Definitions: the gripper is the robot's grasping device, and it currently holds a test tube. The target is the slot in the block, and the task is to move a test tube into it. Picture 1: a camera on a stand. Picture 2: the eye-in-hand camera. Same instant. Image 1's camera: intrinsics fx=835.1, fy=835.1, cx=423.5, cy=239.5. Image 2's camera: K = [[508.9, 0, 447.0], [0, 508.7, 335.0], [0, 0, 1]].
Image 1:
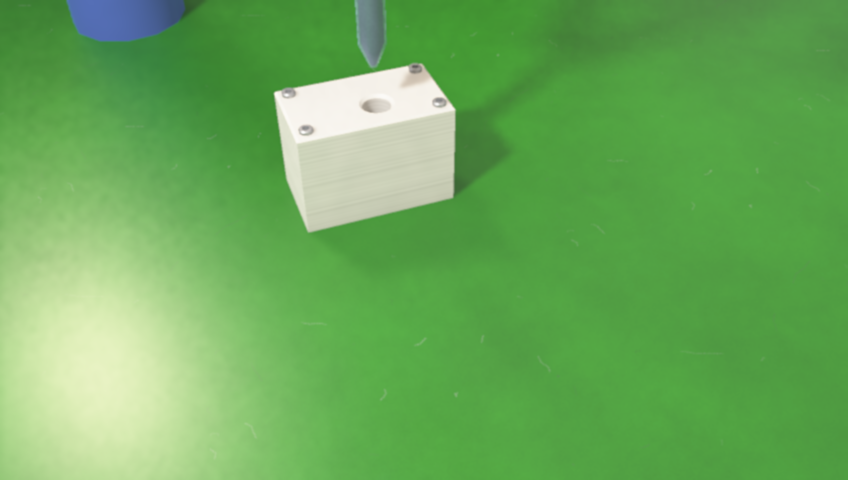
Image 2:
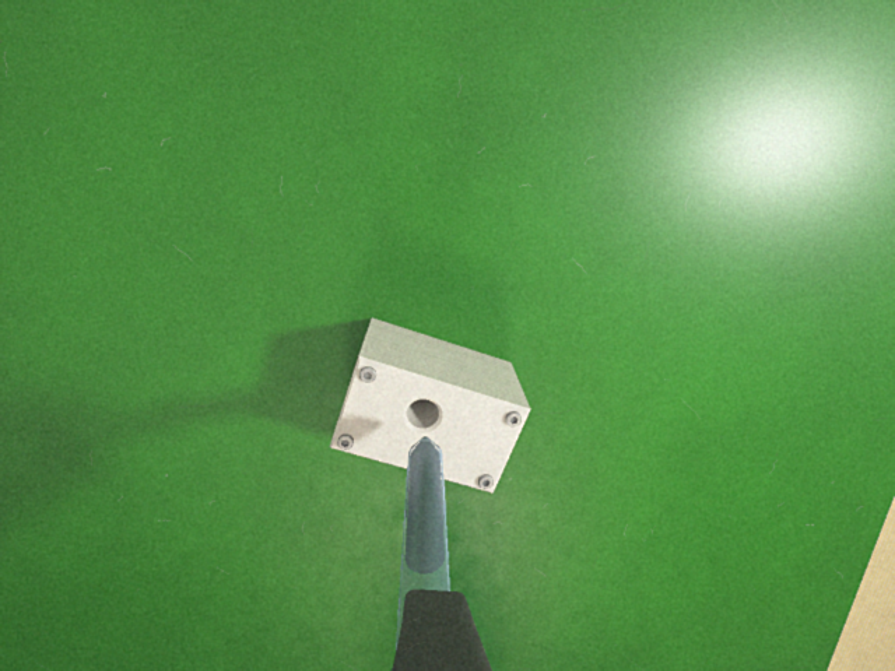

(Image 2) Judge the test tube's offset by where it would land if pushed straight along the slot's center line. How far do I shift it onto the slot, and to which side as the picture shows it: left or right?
1.1 mm to the left
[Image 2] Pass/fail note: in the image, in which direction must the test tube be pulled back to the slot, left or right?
Left
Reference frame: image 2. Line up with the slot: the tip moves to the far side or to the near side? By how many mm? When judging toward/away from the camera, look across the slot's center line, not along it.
Far side, 0.5 mm
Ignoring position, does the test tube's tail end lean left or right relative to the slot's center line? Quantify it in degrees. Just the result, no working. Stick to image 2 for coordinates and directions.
0 degrees
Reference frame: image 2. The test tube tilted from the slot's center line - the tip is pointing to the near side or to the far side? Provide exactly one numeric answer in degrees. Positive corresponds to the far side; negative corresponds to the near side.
0
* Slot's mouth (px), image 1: x=376, y=103
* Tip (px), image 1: x=373, y=65
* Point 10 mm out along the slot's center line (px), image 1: x=375, y=83
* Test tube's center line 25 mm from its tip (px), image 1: x=370, y=12
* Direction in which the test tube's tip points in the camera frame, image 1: [0.00, 0.74, 0.67]
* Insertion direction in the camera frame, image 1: [0.00, 0.74, 0.67]
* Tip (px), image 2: x=425, y=439
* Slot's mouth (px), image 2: x=422, y=415
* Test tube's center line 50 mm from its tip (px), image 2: x=424, y=535
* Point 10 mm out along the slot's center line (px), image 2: x=422, y=427
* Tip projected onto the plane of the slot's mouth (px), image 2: x=425, y=414
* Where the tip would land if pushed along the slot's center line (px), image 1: x=375, y=104
